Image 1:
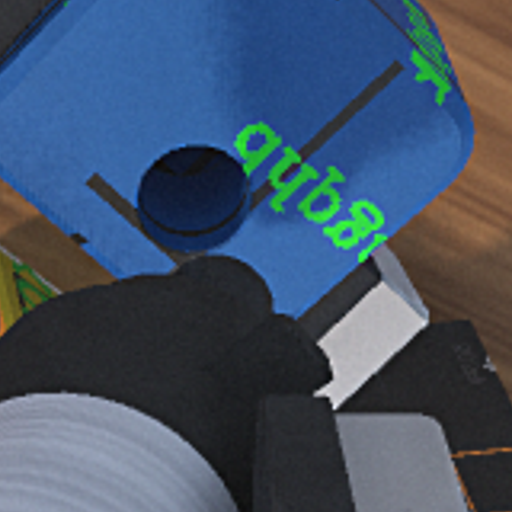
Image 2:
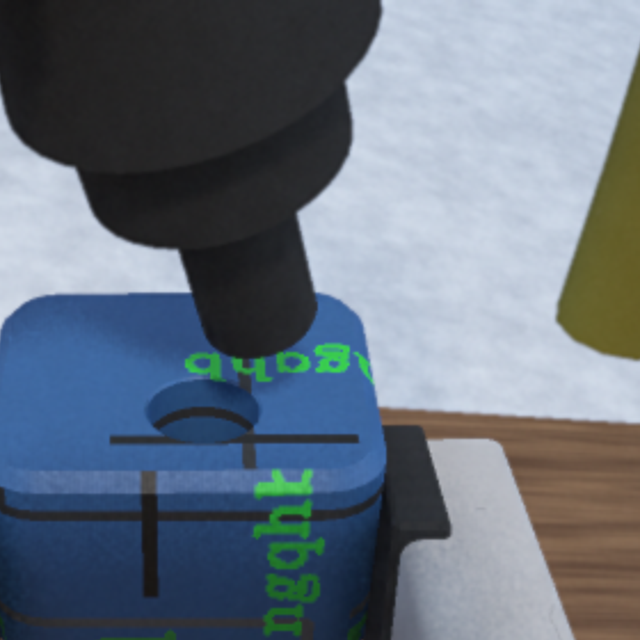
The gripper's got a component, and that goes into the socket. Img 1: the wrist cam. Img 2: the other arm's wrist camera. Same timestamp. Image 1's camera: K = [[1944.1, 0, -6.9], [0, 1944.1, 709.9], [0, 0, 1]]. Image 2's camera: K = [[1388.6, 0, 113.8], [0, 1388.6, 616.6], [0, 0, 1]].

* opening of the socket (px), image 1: [194, 200]
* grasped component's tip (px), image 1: [220, 304]
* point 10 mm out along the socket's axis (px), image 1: [200, 252]
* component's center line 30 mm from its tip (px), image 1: [122, 476]
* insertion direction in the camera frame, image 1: [0.03, -0.64, 0.77]
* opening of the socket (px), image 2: [203, 408]
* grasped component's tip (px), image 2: [260, 319]
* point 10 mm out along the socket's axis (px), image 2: [204, 310]
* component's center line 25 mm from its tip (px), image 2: [189, 54]
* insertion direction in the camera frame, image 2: [0.03, 0.73, 0.68]
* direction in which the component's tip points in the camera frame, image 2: [0.28, 0.57, 0.77]
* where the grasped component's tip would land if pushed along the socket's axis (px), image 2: [256, 421]
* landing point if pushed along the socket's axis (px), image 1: [213, 249]
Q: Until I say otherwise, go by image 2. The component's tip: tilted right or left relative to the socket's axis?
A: right
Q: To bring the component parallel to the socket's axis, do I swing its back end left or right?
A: right
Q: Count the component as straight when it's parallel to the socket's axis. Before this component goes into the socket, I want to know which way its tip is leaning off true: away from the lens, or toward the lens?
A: Away from the lens
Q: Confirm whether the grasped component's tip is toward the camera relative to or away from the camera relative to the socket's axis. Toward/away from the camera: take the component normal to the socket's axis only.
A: toward
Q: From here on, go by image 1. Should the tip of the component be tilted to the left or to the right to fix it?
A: The tip should be tilted to the left.
